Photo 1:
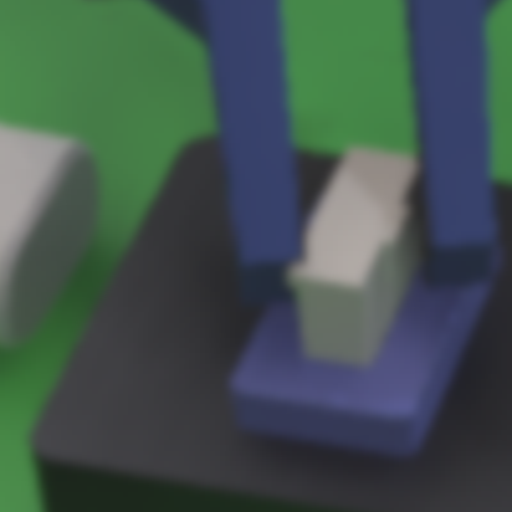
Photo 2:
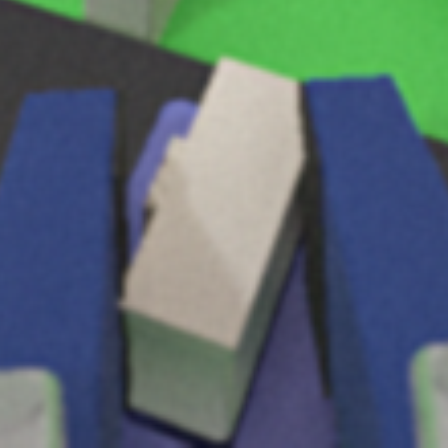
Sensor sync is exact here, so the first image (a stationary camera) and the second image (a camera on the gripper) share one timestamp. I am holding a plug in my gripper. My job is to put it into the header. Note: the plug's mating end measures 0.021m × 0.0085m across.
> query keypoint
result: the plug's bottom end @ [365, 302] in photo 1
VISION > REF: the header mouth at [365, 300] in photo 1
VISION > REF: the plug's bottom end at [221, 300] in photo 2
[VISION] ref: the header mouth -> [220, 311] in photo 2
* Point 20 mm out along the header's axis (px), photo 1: [351, 181]
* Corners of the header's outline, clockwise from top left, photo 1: [359, 234], [428, 245], [372, 367], [301, 356]
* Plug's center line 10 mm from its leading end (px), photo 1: [358, 243]
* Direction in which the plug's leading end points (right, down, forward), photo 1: [-0.02, 0.76, 0.65]
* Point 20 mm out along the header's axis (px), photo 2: [230, 159]
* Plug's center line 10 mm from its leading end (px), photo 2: [225, 227]
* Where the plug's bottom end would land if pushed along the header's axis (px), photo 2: [220, 302]
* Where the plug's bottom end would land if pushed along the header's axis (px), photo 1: [365, 304]
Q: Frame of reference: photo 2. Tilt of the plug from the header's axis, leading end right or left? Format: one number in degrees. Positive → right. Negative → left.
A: 0
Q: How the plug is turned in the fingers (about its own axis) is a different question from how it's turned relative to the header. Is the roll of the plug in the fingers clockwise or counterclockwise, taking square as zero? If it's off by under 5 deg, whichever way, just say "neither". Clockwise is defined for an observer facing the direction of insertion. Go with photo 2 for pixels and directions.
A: Clockwise
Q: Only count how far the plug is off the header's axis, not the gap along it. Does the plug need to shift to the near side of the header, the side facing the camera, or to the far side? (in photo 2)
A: near
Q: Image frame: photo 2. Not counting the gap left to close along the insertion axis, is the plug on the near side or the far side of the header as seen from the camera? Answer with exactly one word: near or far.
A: far
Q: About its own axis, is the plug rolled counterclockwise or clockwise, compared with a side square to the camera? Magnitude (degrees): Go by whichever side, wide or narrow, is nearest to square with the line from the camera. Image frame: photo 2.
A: 16 deg clockwise
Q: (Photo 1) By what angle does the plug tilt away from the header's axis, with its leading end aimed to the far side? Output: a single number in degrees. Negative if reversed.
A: 0
